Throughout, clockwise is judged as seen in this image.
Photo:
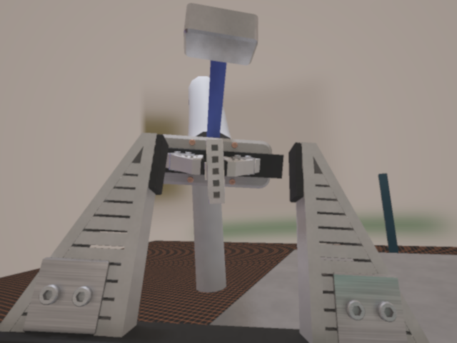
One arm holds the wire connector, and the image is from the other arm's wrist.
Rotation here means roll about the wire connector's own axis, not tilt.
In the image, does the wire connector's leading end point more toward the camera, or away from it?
Toward
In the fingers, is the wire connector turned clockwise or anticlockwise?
Anticlockwise
